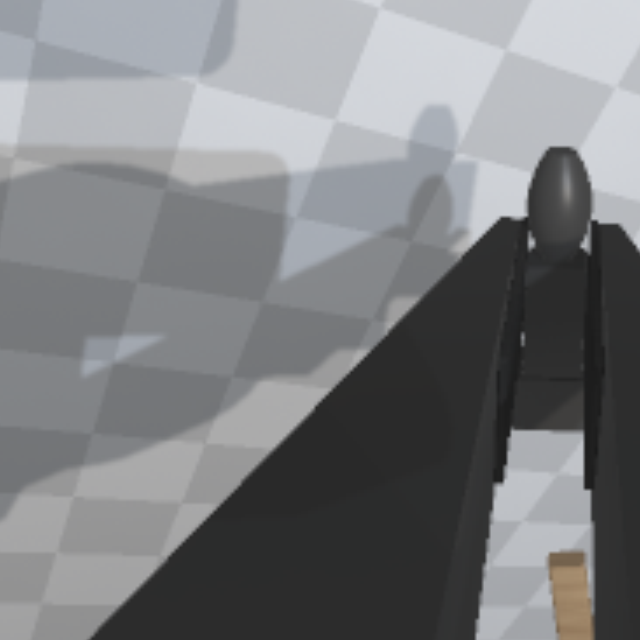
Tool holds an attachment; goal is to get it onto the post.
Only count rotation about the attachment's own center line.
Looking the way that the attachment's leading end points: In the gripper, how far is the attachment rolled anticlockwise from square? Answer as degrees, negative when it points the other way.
0
